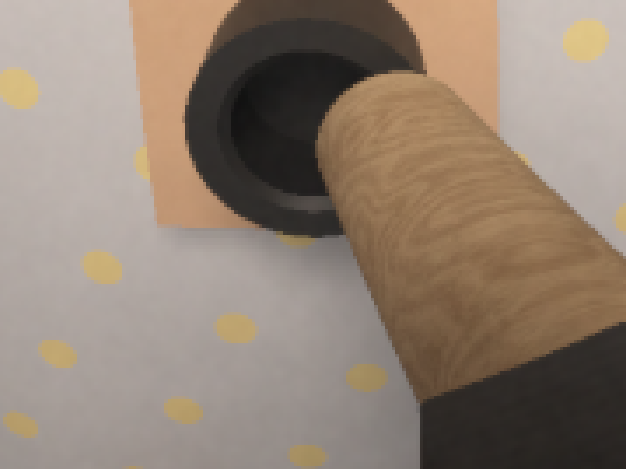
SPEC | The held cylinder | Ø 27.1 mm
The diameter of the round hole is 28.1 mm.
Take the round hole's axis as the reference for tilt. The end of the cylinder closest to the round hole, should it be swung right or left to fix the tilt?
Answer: It should be swung right.
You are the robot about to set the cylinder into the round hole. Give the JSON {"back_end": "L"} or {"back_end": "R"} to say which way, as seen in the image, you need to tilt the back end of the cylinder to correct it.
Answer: {"back_end": "L"}
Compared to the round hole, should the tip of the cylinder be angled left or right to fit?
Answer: Right.
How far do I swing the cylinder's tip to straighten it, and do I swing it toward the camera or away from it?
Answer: 5.3°, toward the camera
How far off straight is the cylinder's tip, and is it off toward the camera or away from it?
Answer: 5.3°, away from the camera
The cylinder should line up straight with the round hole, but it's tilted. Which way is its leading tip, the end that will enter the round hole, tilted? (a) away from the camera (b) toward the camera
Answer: a
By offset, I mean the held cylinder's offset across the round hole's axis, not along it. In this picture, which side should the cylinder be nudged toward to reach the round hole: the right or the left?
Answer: It should be nudged toward the left.
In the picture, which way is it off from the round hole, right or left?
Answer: right
